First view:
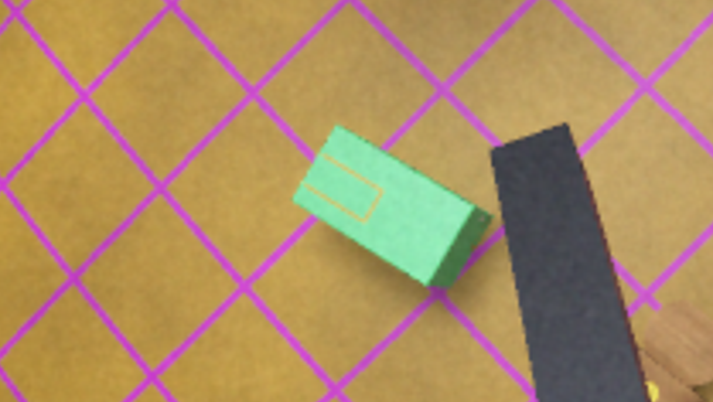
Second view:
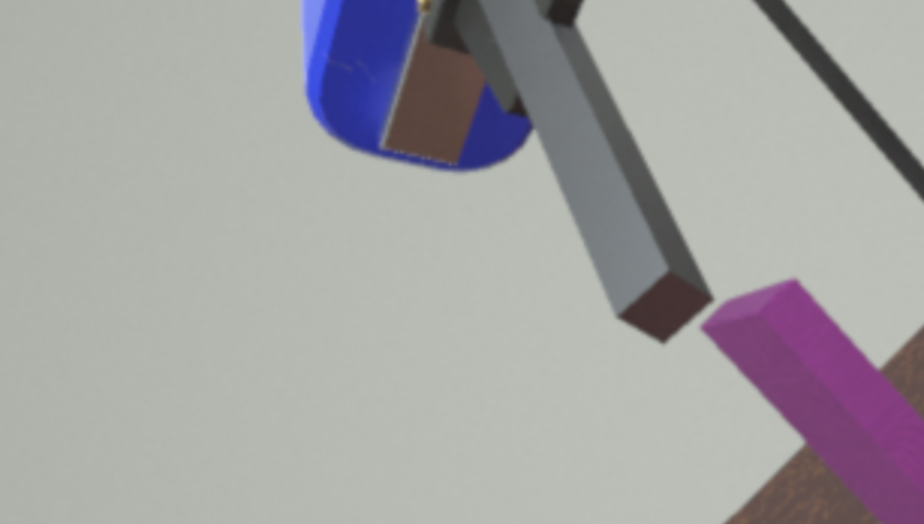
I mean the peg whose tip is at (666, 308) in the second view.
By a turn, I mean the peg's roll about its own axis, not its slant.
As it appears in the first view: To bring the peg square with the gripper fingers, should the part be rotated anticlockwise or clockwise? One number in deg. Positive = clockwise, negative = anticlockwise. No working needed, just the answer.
26

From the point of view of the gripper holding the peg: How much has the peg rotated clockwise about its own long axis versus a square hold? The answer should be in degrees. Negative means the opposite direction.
-26

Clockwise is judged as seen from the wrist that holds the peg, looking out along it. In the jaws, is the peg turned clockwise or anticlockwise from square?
anticlockwise

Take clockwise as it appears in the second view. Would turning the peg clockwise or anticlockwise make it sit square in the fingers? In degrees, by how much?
anticlockwise, 26°
